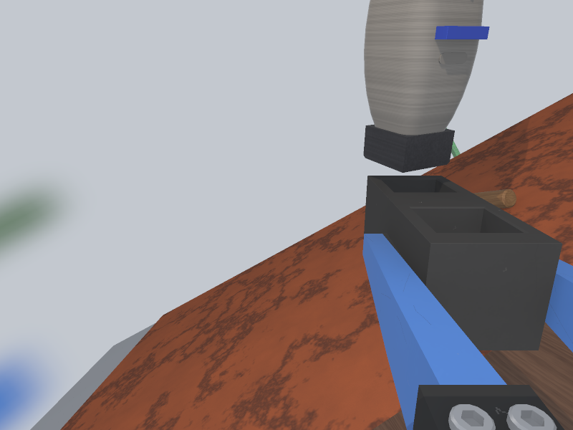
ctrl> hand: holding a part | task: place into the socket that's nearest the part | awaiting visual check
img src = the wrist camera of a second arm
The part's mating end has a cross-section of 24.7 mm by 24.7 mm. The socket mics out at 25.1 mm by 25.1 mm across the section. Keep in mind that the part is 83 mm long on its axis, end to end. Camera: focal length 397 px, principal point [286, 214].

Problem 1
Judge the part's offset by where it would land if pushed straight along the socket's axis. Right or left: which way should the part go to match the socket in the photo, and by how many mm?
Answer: Right, 5.8 mm

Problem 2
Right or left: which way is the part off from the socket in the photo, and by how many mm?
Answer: Left, 5.8 mm

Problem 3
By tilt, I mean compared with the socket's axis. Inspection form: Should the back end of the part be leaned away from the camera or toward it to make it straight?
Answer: The back end should be leaned 6.1° away from the camera.

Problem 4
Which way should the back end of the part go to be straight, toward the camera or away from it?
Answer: Away from the camera, by 6.1°.

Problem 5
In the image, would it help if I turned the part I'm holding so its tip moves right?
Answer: Yes

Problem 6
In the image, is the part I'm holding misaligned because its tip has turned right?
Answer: No

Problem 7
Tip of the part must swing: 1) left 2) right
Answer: 2
